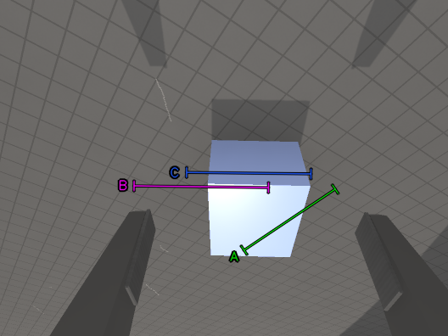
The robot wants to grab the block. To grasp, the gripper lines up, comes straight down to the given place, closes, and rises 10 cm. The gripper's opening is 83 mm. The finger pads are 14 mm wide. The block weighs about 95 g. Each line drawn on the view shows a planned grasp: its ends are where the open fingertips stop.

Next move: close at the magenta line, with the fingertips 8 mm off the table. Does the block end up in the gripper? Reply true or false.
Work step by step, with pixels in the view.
Open fingertips: (134, 185) and (268, 187)
Way in: a finger hits the block at (273, 229).
Answer: false
